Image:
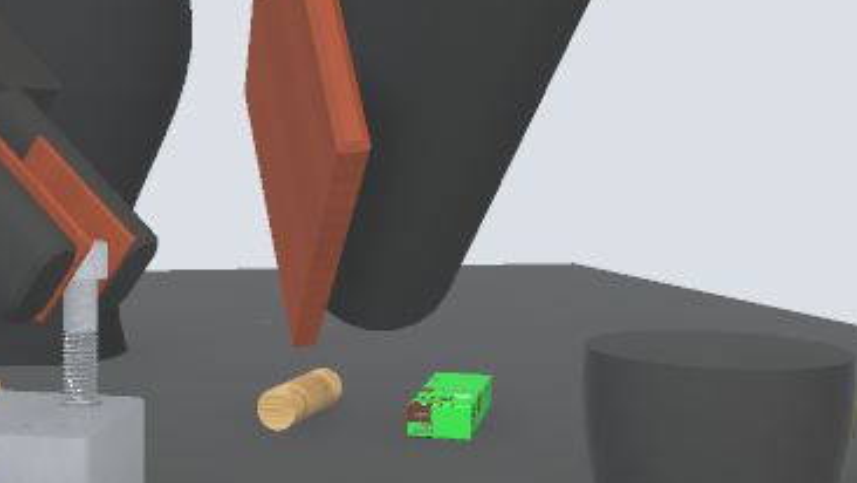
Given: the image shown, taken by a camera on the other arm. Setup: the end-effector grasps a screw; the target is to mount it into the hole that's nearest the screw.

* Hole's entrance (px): (81, 403)
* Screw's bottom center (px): (80, 402)
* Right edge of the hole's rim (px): (102, 402)
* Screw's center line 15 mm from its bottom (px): (80, 335)
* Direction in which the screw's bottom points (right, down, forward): [-0.01, 1.00, 0.10]

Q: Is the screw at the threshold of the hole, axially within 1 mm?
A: Yes
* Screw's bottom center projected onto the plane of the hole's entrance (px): (80, 403)
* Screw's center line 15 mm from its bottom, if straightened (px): (79, 335)

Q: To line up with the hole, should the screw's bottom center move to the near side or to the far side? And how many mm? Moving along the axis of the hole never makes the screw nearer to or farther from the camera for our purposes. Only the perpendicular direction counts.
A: Hard to tell from this view: probably between 6.0 mm to the near side and 6.0 mm to the far side. A closer look or another angle would help.

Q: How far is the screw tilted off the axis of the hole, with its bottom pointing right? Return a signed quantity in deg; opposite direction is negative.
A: -0.3

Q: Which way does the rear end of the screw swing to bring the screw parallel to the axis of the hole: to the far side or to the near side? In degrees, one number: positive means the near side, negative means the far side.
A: +0.3
